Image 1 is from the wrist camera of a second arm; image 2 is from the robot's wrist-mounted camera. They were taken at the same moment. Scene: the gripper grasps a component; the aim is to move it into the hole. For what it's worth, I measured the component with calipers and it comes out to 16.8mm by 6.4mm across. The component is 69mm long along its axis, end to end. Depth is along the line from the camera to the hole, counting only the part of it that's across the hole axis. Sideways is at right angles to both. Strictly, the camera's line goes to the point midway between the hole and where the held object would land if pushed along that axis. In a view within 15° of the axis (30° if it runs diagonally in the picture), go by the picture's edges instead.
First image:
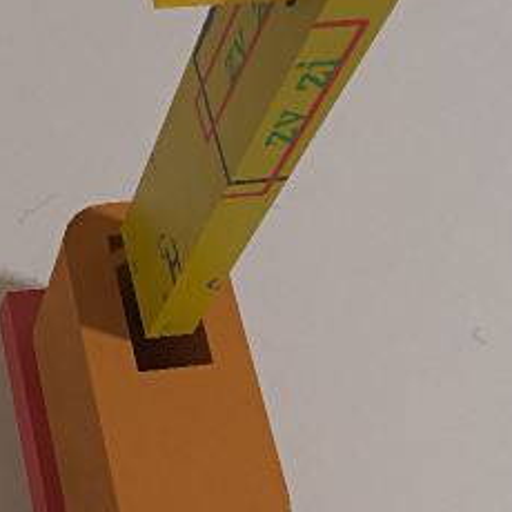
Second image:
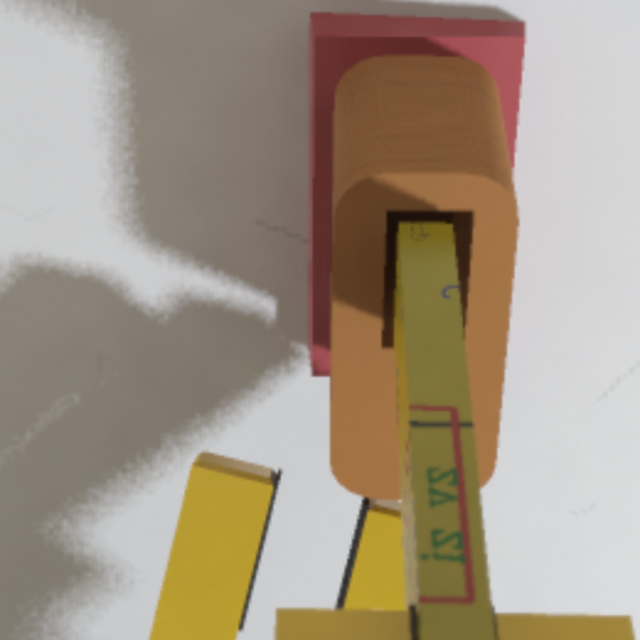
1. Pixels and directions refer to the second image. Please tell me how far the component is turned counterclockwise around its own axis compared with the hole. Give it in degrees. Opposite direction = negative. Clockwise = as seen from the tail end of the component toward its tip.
0
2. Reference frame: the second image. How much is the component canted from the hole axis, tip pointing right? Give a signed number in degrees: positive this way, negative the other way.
0
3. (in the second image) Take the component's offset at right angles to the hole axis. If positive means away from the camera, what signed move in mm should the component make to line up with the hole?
+2 mm
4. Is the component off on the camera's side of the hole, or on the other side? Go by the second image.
the camera's side
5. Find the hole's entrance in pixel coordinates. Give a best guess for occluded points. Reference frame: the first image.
(159, 298)
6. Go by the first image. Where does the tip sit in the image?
(155, 281)
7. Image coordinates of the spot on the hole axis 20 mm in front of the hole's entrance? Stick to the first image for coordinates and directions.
(198, 223)
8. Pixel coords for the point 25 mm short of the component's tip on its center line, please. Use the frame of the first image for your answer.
(205, 180)
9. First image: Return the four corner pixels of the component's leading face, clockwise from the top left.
(123, 232), (162, 228), (187, 332), (147, 336)
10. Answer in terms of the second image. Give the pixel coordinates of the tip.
(422, 278)
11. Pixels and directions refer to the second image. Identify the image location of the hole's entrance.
(426, 281)
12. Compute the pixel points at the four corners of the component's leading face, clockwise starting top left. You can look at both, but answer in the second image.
(401, 223), (448, 224), (441, 331), (397, 330)
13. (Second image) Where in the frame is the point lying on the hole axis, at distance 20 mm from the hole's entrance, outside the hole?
(434, 381)
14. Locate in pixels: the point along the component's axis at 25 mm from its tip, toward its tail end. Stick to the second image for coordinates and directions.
(431, 408)
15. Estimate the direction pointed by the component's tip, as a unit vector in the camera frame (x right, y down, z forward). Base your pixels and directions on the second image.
[0.05, -0.58, 0.82]
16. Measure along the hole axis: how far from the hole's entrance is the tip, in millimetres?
2 mm
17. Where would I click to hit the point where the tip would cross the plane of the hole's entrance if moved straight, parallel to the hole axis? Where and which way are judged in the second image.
(421, 270)
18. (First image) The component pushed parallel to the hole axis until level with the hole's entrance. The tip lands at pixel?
(151, 287)
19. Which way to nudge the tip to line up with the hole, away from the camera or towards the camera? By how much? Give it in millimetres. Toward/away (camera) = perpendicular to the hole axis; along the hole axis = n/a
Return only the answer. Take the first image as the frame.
1 mm towards
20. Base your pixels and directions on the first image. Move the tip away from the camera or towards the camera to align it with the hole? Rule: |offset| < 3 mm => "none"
none
